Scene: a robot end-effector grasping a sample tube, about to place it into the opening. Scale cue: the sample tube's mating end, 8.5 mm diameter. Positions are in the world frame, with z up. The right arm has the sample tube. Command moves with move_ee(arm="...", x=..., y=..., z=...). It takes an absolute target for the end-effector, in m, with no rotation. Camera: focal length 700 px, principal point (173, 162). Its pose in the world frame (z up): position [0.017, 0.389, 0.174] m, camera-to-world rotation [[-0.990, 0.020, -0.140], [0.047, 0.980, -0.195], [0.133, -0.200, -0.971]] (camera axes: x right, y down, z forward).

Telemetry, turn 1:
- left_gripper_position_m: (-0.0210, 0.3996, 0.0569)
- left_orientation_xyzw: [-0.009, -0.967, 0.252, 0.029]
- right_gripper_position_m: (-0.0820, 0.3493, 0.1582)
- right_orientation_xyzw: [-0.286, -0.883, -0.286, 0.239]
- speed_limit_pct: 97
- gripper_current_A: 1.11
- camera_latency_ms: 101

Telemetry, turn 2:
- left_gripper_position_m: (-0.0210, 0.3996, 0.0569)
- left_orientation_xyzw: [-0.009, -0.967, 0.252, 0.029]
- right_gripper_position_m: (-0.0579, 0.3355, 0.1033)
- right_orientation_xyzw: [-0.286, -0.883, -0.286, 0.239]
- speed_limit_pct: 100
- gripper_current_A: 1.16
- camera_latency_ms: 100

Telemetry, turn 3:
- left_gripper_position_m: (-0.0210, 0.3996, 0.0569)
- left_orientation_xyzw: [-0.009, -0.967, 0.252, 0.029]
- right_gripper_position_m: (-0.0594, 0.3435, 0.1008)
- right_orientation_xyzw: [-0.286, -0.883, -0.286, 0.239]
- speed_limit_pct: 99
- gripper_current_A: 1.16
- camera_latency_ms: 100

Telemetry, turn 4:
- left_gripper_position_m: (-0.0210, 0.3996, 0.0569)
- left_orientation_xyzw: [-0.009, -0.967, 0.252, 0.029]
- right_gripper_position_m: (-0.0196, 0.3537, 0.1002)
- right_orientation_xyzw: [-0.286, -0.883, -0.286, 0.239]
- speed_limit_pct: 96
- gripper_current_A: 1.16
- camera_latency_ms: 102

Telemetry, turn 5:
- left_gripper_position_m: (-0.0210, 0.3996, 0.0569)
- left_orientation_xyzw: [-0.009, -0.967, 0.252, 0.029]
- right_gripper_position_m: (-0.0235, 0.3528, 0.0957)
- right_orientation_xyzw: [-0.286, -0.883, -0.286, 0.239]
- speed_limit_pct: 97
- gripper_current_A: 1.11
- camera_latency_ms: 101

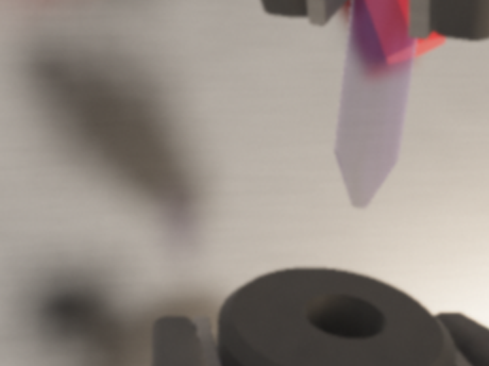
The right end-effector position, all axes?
(-0.0235, 0.3528, 0.0957)
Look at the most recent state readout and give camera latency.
101 ms
